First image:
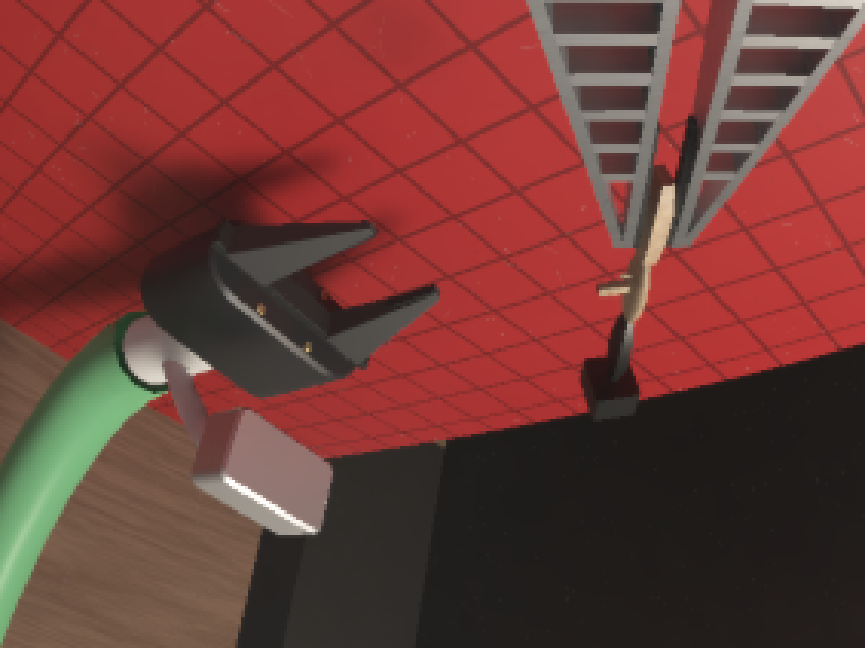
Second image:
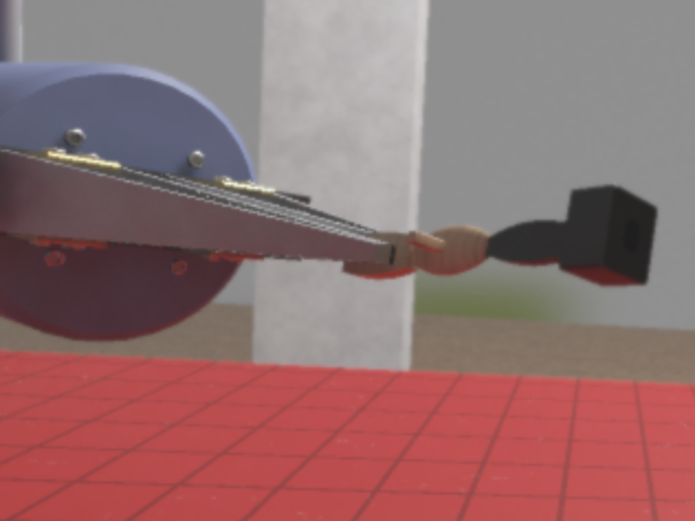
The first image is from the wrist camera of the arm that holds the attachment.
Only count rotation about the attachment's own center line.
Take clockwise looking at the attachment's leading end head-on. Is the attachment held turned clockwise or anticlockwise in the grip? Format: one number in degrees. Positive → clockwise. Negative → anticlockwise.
12
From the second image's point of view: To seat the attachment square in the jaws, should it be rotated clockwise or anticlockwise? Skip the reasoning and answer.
Anticlockwise
